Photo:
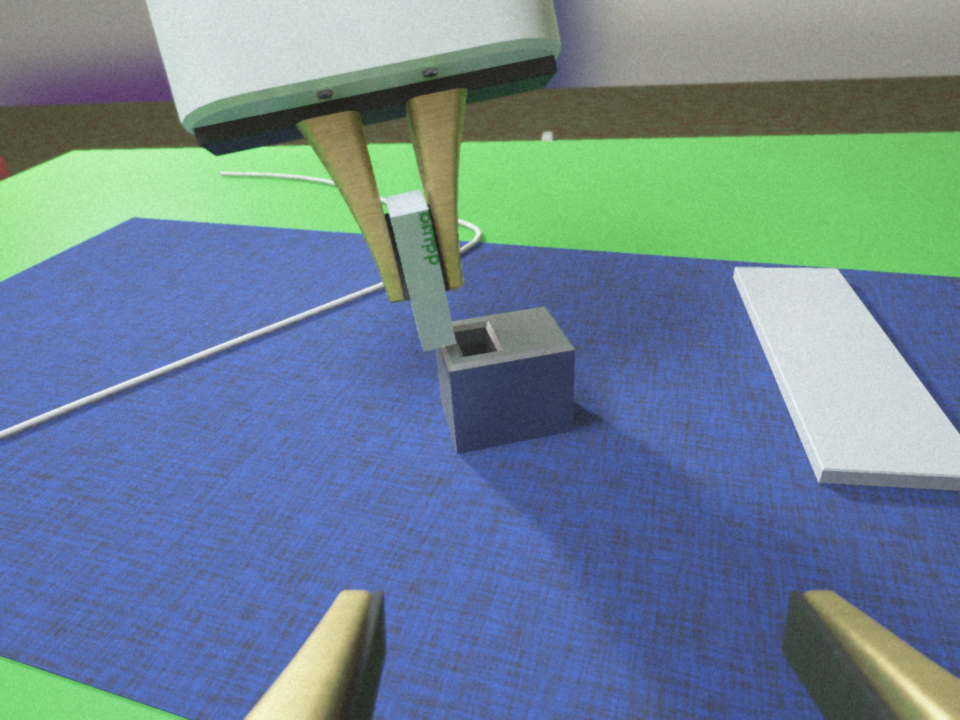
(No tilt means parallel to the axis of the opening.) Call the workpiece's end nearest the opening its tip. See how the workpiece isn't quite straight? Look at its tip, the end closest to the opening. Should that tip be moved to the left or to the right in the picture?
Left
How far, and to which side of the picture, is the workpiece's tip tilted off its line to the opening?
5.6° to the right
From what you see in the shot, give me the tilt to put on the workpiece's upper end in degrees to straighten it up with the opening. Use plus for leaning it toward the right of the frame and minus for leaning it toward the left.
5.6°
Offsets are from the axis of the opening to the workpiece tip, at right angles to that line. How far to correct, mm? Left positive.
-14.7 mm
